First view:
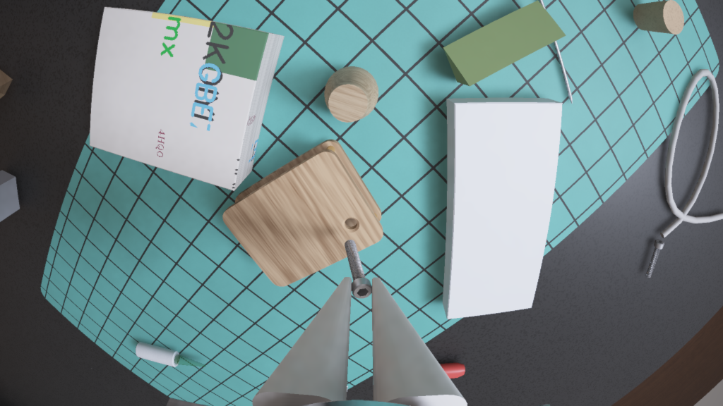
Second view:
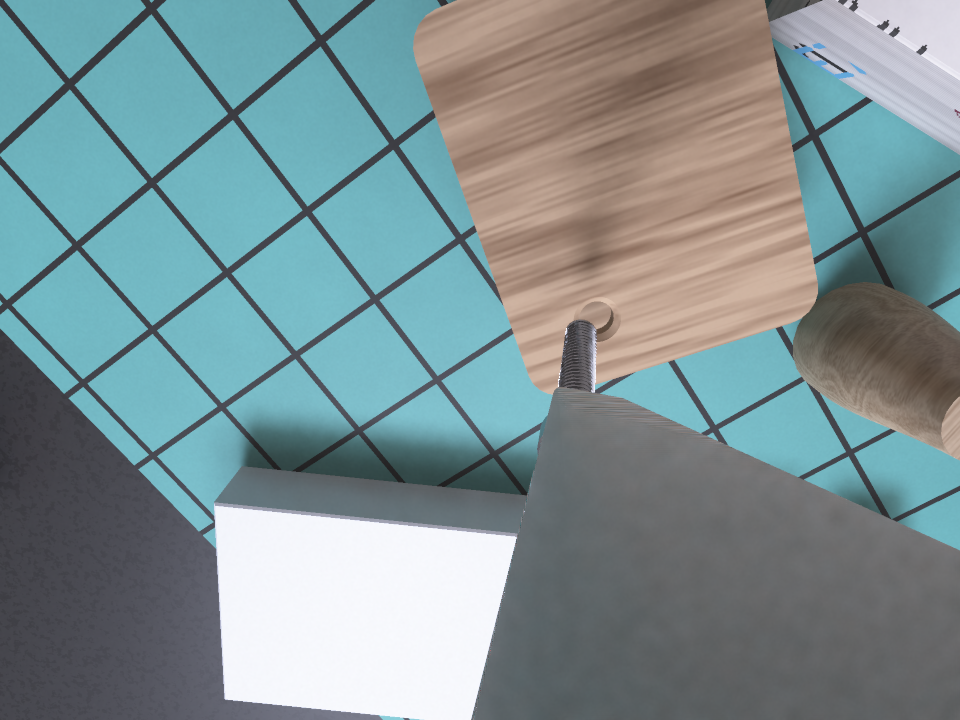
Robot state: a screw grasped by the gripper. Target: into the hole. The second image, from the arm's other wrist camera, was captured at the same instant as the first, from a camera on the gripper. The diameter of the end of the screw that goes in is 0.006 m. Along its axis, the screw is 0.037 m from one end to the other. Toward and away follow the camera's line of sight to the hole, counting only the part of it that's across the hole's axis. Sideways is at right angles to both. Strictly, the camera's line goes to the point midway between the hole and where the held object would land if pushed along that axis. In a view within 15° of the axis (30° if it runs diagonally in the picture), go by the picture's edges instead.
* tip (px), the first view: [349, 243]
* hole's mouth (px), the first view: [350, 224]
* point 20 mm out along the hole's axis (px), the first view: [349, 243]
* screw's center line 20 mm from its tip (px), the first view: [356, 268]
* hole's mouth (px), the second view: [597, 319]
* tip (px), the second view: [581, 332]
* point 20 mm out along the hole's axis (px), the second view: [613, 351]
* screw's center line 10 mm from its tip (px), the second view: [578, 359]
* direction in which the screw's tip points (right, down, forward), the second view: [0.18, -0.49, 0.85]
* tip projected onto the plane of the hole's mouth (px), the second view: [574, 314]
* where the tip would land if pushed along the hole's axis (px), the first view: [350, 232]

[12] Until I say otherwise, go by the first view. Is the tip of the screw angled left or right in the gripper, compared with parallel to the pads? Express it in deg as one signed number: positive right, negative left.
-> -11

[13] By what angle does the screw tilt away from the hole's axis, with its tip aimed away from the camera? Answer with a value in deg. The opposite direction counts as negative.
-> -6

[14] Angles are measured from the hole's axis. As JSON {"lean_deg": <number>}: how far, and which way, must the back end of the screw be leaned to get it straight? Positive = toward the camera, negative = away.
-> {"lean_deg": 6}

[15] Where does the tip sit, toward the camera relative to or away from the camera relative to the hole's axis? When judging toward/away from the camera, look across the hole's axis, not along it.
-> away

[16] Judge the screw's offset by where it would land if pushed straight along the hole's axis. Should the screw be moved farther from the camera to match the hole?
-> No

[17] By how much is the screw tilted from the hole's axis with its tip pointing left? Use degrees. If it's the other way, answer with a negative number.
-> 12

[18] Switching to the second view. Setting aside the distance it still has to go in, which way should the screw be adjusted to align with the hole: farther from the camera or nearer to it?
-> Farther

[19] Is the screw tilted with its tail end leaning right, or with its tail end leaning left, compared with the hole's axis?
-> left

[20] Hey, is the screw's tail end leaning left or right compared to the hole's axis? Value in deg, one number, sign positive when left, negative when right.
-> 12
